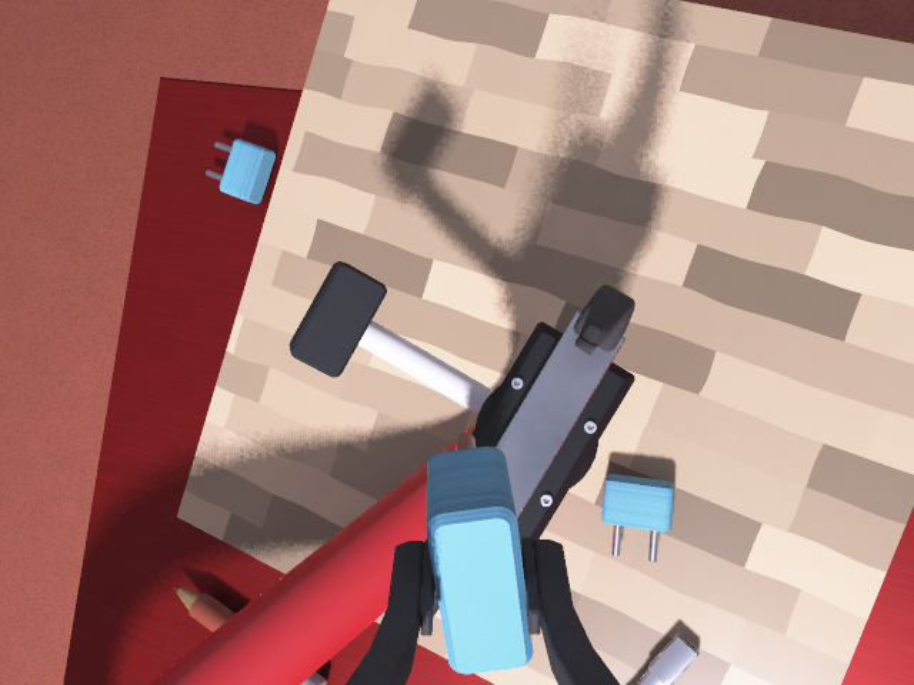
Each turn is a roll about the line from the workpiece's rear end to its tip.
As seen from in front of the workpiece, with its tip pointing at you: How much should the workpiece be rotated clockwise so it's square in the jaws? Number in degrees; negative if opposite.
-6
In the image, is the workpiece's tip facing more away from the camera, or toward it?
away
